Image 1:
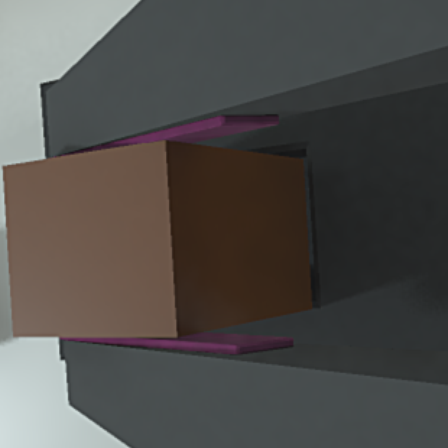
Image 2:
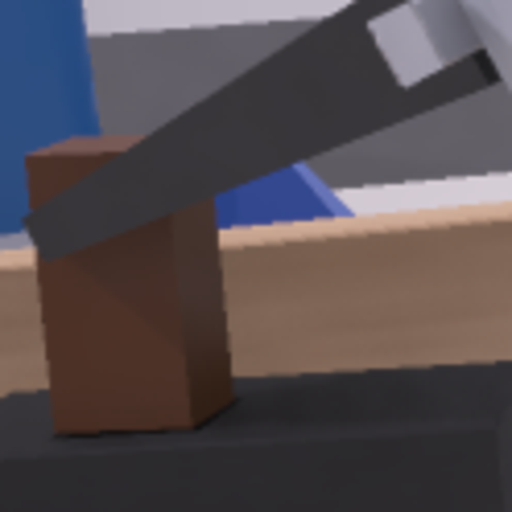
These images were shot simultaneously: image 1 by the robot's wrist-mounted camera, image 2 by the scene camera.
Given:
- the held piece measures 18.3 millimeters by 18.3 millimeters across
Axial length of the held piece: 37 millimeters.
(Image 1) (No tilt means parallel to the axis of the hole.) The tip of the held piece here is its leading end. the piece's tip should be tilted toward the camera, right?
yes

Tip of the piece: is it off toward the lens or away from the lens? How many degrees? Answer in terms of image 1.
Away from the lens, 2°

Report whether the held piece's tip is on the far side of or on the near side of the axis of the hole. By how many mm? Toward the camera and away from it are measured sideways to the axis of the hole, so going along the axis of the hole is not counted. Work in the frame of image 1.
Near side, 0.2 mm

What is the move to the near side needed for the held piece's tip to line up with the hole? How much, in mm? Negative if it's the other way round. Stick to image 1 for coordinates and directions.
-0.2

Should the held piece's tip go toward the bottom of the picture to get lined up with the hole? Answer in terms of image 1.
No

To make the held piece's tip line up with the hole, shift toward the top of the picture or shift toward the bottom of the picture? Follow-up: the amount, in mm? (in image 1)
Up, 1.1 mm

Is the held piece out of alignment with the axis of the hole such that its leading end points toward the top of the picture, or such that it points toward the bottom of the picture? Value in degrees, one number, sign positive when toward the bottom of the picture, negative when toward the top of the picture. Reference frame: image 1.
1

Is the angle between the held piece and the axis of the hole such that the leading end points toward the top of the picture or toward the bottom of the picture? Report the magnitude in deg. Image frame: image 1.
Down, 1°

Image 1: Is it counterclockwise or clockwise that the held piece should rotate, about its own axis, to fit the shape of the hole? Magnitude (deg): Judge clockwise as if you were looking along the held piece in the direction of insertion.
0°

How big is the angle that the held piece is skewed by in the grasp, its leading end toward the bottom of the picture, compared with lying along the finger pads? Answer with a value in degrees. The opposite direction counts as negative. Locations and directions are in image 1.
1
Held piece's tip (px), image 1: (232, 240)
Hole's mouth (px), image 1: (232, 231)
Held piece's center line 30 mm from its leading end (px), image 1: (117, 244)
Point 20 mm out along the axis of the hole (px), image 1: (157, 237)
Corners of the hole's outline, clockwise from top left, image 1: (160, 168), (303, 148), (313, 302), (169, 305)
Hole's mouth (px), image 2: (148, 418)
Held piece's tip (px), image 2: (146, 415)
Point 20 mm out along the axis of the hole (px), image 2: (127, 272)
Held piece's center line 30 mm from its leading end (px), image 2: (123, 193)
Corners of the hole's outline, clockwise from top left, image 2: (54, 438), (103, 407), (238, 398), (195, 430)
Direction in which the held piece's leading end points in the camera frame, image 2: [0.04, 0.98, 0.19]
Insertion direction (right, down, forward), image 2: [0.07, 0.97, 0.21]
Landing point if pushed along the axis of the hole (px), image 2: (146, 420)
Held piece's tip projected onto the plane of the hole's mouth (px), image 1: (234, 239)
